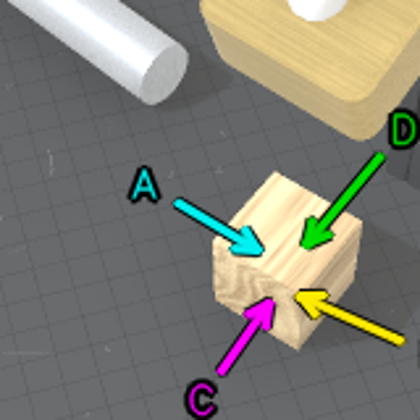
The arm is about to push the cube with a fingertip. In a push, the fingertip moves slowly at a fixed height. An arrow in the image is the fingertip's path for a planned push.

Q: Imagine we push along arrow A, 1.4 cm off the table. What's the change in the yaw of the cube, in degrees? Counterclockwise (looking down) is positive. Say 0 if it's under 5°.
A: 0

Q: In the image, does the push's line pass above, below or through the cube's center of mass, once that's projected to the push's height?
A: Through it

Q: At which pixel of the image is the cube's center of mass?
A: (286, 261)

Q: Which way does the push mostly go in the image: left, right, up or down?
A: right

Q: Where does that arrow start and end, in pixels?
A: From (178, 203) to (258, 250)
